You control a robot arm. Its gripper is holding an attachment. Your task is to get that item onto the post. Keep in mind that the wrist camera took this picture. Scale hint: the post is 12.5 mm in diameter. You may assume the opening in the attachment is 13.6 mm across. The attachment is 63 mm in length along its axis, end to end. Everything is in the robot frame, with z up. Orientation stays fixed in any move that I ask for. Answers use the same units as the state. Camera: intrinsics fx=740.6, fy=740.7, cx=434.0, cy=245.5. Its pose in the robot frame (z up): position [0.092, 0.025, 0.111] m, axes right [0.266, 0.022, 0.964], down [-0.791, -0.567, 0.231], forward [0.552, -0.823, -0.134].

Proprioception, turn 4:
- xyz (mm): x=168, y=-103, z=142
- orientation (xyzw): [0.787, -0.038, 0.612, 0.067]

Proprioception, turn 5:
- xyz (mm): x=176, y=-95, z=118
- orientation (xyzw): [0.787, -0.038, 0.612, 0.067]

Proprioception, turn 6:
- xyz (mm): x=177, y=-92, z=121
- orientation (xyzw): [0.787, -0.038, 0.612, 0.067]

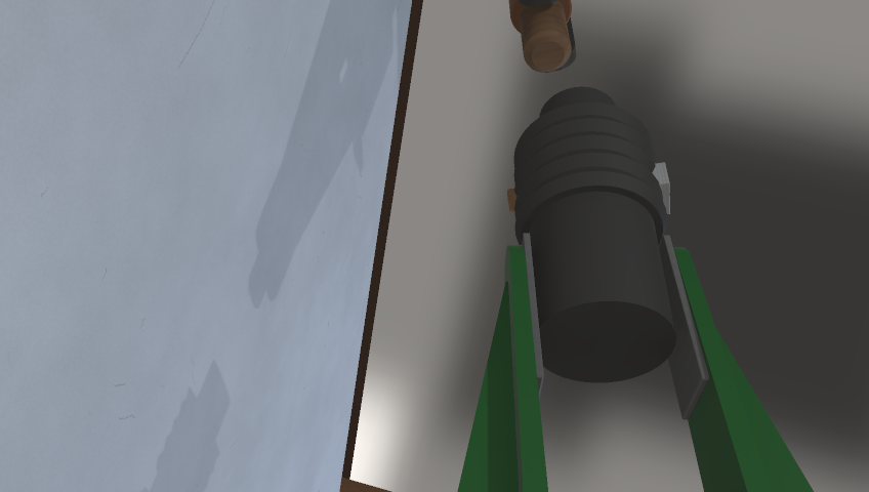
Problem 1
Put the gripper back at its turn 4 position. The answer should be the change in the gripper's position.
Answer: x=-9, y=-11, z=21

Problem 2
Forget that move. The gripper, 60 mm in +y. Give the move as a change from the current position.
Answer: x=0, y=60, z=0

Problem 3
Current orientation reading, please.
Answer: [0.787, -0.038, 0.612, 0.067]
